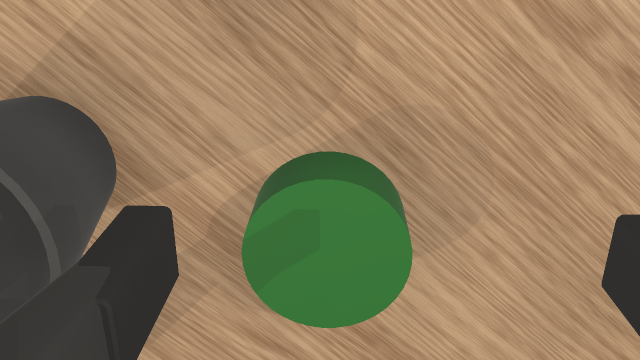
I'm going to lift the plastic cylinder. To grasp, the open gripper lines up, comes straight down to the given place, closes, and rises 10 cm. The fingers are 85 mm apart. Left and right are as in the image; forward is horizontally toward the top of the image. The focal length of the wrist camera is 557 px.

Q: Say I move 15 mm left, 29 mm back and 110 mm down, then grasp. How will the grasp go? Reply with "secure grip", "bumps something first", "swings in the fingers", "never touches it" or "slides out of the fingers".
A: slides out of the fingers

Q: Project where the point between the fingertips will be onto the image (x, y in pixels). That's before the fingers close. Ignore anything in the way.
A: (326, 174)

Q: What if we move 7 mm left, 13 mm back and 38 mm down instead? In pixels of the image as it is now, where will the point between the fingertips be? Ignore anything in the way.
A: (349, 217)

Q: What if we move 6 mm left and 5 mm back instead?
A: (356, 269)
